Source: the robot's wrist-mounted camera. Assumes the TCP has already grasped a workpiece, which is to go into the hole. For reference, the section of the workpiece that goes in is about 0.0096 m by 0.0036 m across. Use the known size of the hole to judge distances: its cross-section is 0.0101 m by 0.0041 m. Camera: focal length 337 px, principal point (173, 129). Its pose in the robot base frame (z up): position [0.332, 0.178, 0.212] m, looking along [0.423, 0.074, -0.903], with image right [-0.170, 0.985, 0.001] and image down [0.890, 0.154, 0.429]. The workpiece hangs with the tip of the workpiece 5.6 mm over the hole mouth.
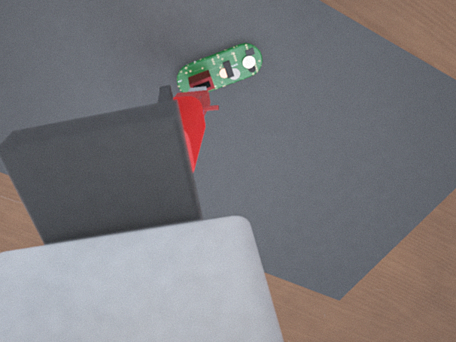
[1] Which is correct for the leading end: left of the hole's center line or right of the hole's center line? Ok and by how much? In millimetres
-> left, 2.4 mm
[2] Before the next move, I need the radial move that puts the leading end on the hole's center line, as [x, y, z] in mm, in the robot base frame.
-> [-0.7, 2.3, 0.0]
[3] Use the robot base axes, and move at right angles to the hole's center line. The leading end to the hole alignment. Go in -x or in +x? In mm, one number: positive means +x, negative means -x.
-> -0.7
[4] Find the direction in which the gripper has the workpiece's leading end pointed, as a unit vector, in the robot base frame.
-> [-0.09, 0.27, -0.96]
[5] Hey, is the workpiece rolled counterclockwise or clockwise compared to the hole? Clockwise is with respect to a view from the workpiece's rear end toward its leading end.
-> clockwise
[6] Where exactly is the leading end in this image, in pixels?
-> (198, 90)
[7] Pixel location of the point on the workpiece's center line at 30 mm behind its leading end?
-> (186, 110)
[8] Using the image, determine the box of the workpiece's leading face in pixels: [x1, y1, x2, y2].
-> [190, 86, 206, 93]
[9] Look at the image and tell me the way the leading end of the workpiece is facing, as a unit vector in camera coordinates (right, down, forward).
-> [0.28, -0.45, 0.85]
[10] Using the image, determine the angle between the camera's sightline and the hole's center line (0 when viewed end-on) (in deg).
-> 19°
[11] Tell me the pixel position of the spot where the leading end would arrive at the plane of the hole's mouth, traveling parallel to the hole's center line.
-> (198, 87)
